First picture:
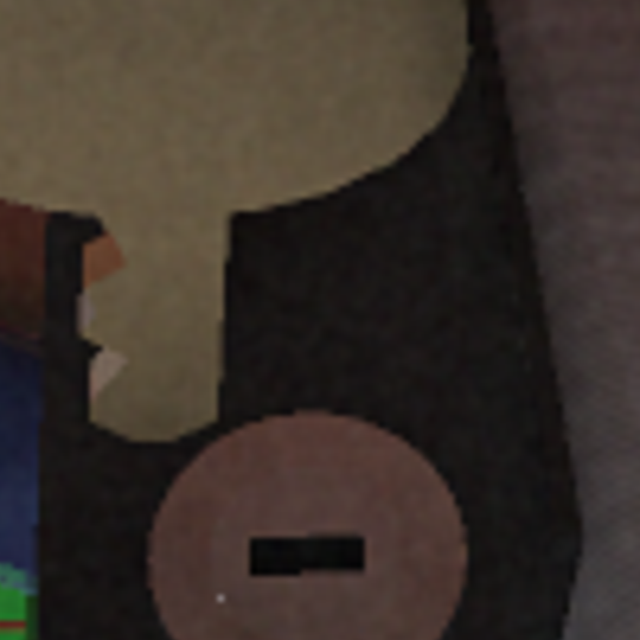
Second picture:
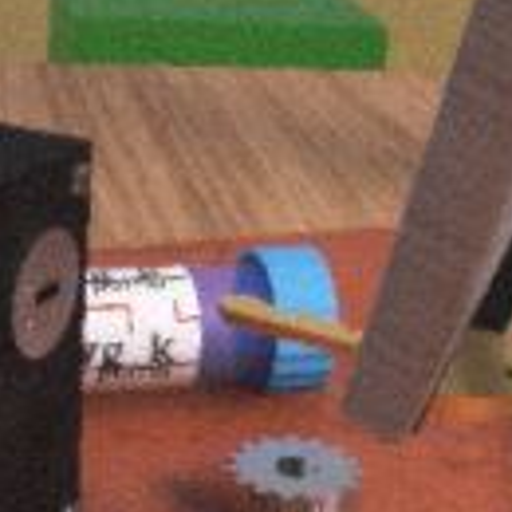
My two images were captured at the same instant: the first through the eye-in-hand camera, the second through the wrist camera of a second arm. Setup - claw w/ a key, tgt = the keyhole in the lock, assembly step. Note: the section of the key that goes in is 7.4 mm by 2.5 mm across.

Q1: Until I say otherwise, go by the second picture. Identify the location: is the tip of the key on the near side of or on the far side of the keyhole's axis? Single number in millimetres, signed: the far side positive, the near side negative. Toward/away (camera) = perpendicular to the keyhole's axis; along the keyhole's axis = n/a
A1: +6.7

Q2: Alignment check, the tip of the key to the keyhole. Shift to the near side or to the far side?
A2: near side

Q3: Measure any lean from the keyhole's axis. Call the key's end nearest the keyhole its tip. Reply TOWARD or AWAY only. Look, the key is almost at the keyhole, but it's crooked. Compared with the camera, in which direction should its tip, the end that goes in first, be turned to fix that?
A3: TOWARD
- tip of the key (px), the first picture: x=151, y=421
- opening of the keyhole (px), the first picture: x=307, y=555
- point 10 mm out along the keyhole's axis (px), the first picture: x=301, y=502
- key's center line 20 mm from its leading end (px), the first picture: x=150, y=262
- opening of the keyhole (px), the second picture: x=46, y=293
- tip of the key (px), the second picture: x=220, y=305
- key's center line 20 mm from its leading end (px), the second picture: x=331, y=335
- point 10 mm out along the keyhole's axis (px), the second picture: x=100, y=306
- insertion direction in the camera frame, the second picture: [-0.94, -0.20, 0.29]
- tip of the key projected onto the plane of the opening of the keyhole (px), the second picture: x=71, y=270
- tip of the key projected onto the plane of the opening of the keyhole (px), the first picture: x=189, y=580
